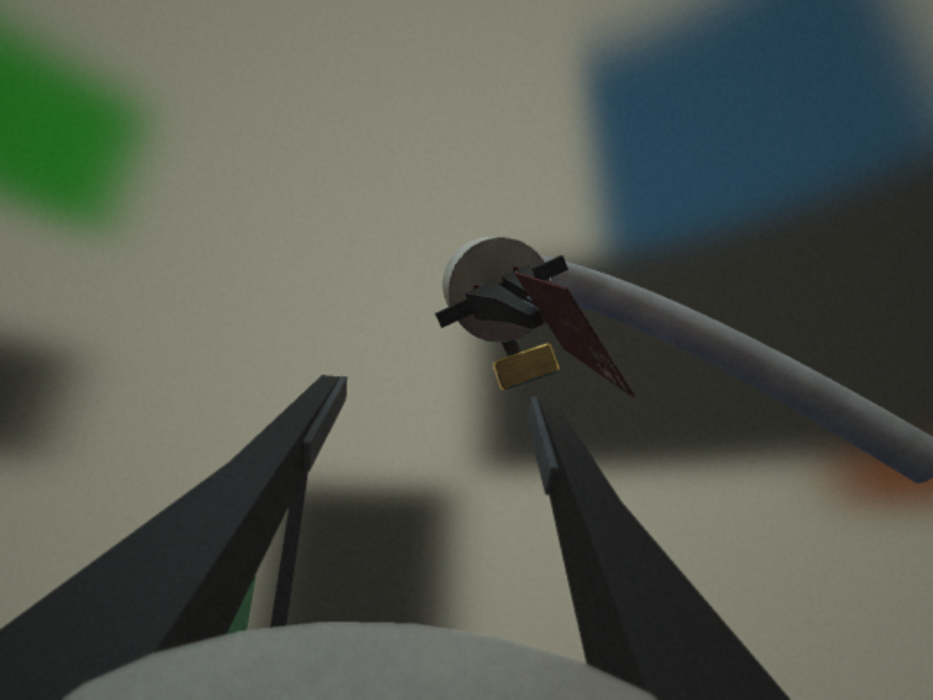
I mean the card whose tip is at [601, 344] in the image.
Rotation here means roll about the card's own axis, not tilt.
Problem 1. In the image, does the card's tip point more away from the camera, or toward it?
toward

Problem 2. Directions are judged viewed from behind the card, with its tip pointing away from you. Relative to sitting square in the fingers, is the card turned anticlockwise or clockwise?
clockwise

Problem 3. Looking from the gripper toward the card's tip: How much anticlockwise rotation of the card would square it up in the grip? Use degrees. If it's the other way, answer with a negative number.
11

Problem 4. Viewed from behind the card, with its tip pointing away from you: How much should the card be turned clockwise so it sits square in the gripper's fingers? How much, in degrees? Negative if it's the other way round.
-11

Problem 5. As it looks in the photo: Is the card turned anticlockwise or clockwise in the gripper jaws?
anticlockwise
